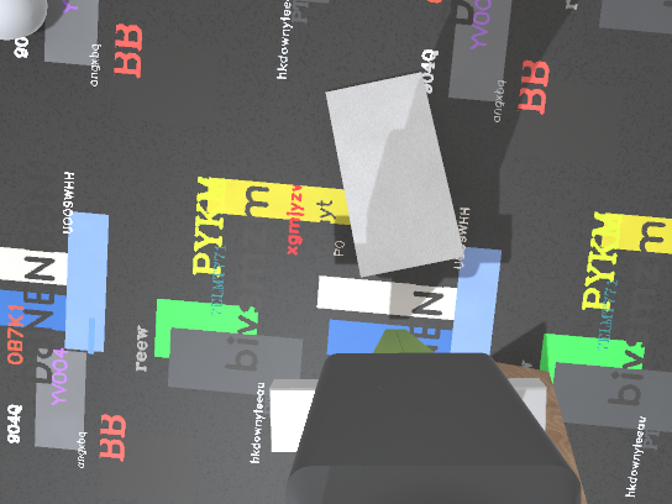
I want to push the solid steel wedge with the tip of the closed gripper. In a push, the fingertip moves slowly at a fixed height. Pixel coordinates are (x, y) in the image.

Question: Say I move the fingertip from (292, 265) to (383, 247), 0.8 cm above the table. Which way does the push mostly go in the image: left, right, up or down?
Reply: right

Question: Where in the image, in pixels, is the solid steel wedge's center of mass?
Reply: (396, 194)

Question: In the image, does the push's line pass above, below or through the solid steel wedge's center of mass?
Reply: Below it

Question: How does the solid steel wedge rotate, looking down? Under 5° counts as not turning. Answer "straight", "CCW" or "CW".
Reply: CCW
